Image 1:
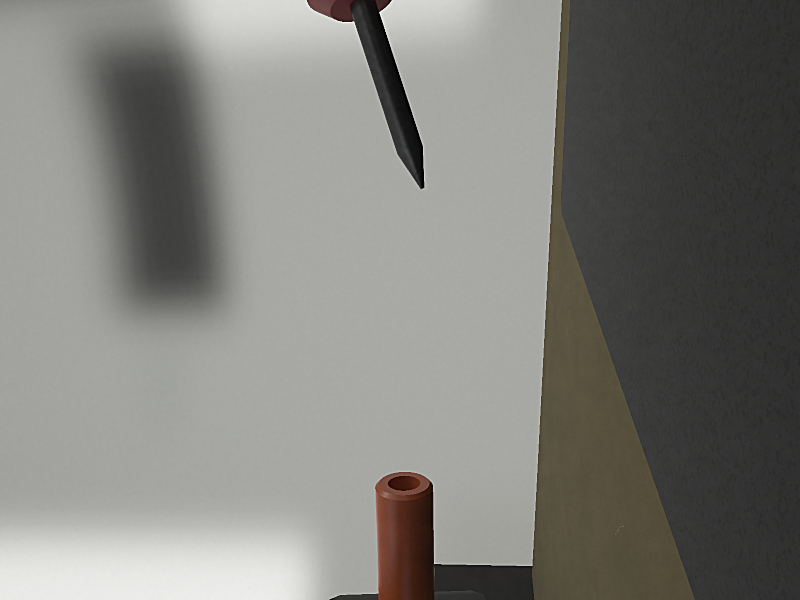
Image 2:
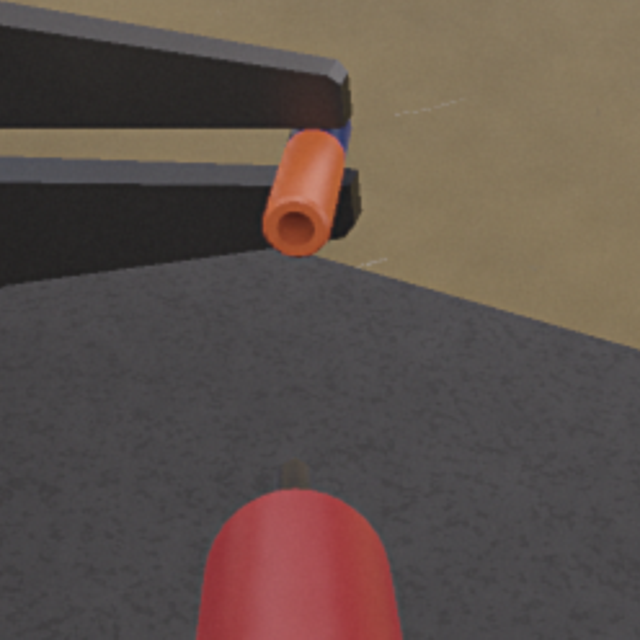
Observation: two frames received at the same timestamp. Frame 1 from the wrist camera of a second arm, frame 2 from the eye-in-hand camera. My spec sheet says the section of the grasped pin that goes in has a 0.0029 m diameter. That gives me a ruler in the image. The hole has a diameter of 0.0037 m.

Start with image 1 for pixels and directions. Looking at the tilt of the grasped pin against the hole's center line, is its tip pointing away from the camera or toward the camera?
toward
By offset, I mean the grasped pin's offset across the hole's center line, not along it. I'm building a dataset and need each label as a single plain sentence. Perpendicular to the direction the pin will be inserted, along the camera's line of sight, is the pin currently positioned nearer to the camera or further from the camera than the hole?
It is positioned further from the camera.
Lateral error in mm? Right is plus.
2.6 mm
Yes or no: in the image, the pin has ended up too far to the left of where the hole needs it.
No
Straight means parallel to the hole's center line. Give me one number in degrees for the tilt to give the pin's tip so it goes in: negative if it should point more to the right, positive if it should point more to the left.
+17°
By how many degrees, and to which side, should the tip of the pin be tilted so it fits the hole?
17° to the left
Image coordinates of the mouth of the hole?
(404, 483)
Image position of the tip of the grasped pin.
(422, 188)
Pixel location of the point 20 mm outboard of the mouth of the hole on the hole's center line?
(400, 306)
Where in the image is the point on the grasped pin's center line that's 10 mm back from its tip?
(394, 100)
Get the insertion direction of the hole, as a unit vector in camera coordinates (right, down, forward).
[0.02, 0.99, 0.16]
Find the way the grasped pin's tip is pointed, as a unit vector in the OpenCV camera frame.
[0.31, 0.95, 0.00]
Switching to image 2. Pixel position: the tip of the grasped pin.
(294, 461)
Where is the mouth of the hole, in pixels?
(295, 228)
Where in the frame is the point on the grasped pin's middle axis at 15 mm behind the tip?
(296, 535)
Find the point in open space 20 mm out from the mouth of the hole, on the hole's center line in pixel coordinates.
(266, 341)
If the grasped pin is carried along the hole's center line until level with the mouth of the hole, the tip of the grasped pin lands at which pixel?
(336, 253)
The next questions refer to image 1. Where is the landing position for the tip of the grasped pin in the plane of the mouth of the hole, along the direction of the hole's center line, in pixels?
(426, 468)
